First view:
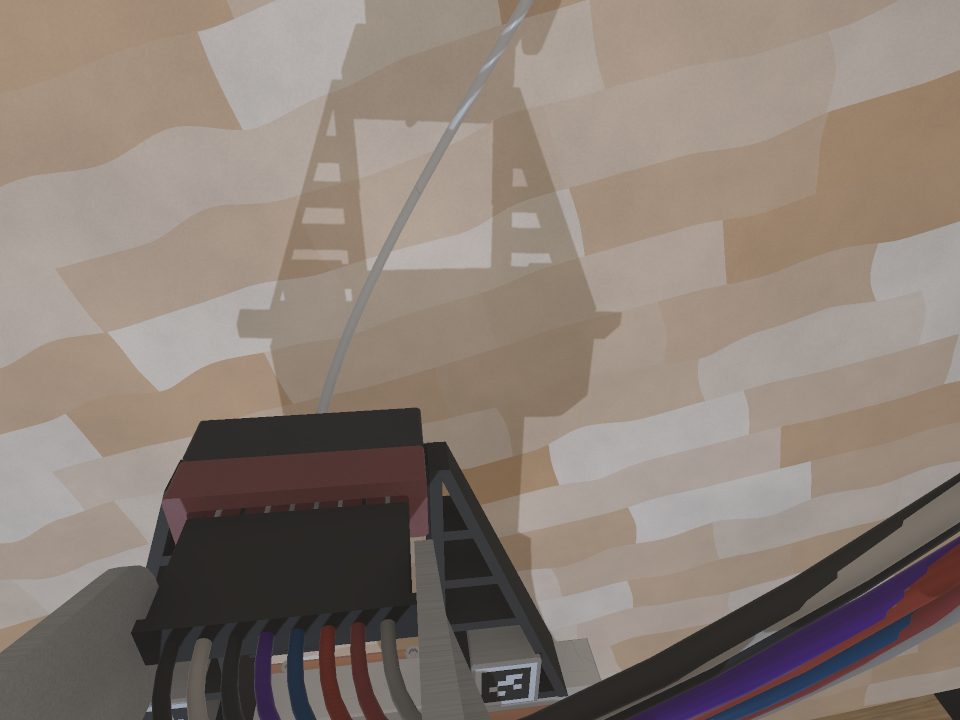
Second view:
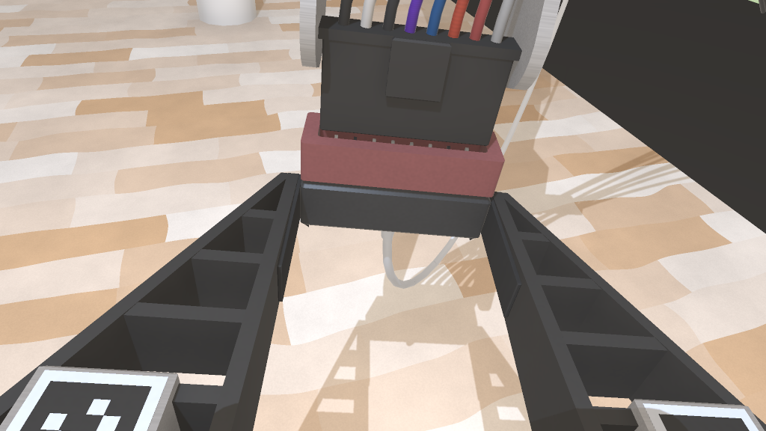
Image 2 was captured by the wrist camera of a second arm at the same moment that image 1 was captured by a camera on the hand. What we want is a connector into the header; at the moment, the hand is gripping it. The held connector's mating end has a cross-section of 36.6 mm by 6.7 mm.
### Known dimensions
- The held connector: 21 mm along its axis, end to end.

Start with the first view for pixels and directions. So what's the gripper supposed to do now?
It's lined up and straight, so guide it straight in.

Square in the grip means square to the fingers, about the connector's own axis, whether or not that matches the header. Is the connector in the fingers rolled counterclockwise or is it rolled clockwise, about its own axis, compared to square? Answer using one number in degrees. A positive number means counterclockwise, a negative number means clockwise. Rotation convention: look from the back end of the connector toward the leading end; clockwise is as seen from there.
0

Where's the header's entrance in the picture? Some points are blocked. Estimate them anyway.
[302, 518]

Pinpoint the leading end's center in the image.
[301, 523]

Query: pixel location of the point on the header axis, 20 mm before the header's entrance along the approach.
[284, 620]

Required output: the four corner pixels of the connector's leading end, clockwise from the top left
[185, 517], [408, 500], [409, 528], [194, 546]

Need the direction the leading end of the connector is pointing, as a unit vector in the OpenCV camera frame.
[-0.13, -0.50, 0.86]

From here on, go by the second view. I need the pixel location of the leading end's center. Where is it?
[404, 130]

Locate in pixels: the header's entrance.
[403, 136]

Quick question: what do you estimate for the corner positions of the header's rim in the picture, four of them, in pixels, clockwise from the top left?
[320, 119], [482, 136], [488, 153], [317, 136]

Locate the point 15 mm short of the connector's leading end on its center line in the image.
[415, 64]

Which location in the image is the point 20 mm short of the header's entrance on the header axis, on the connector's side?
[418, 46]

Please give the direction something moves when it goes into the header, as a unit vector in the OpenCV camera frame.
[-0.11, 0.76, 0.63]

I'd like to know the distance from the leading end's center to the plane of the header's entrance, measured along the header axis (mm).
1.2

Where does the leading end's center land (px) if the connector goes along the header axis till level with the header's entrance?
[403, 135]

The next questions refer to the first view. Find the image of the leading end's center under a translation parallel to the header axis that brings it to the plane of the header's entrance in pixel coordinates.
[302, 518]

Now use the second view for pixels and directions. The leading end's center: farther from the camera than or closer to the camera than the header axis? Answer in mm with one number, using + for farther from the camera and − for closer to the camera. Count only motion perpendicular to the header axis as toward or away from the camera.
0.2
